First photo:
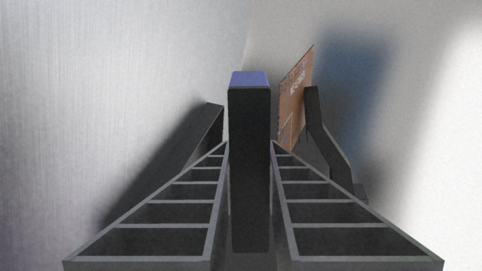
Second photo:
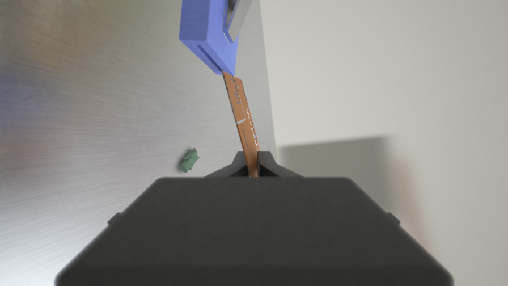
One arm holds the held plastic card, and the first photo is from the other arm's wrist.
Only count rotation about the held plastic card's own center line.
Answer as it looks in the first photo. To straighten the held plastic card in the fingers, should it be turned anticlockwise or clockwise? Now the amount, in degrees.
Anticlockwise, 8°
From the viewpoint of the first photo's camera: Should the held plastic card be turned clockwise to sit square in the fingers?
No
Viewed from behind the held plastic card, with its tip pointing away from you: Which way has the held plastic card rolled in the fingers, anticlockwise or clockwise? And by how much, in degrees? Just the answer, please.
Anticlockwise, 8°
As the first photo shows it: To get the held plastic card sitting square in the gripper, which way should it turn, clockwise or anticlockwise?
Anticlockwise
